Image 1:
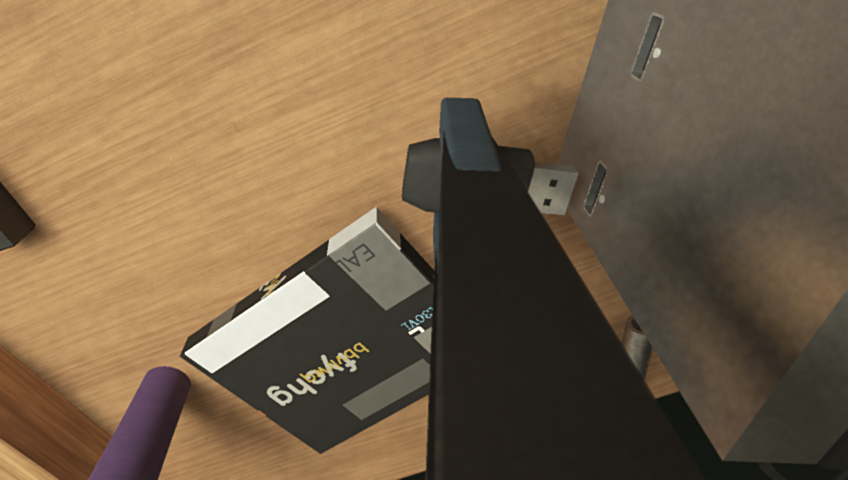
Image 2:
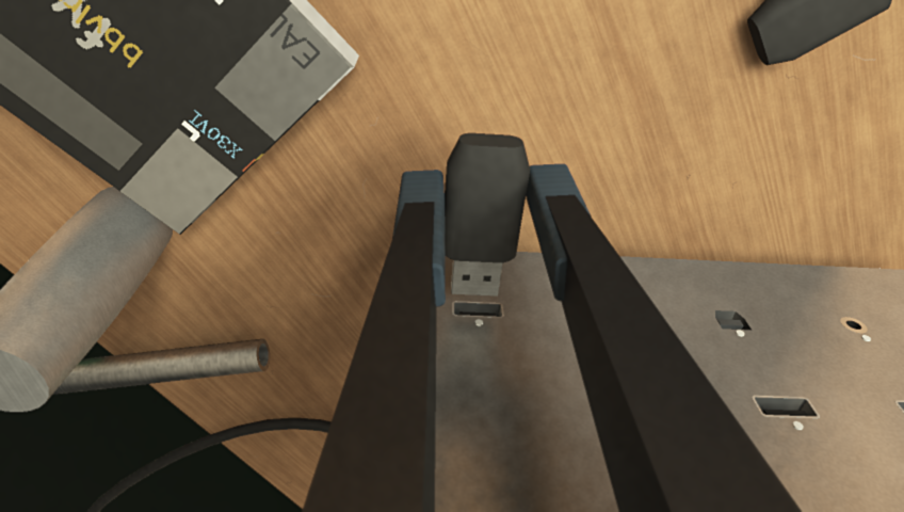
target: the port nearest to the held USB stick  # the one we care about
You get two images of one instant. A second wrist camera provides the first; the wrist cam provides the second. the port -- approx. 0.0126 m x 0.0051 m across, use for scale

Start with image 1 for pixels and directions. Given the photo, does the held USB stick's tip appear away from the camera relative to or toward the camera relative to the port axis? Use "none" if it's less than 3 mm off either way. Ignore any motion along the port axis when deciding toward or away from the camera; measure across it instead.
none

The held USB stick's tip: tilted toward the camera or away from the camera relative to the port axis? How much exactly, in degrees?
0°

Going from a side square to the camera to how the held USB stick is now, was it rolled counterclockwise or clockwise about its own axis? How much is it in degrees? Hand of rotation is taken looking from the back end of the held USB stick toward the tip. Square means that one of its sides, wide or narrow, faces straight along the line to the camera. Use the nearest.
clockwise, 25°
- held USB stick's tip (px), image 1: (569, 191)
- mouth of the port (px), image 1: (595, 189)
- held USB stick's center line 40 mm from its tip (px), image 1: (411, 173)
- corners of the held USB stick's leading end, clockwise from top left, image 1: (573, 165), (579, 173), (565, 216), (559, 207)
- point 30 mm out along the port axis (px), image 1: (479, 175)
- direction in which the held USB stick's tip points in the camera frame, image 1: [0.99, 0.09, 0.14]
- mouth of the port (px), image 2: (477, 309)
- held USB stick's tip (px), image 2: (474, 290)
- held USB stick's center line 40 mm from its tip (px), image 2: (490, 146)
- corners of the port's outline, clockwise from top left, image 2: (453, 302), (500, 304), (502, 316), (454, 314)
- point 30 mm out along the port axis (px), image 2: (489, 212)
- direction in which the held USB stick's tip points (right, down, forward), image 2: [-0.07, 0.81, 0.58]
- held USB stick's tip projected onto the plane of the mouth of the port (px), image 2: (472, 308)
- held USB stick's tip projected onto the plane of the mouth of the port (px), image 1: (592, 193)

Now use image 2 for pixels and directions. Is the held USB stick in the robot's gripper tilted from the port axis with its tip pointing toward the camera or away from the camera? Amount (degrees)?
0°
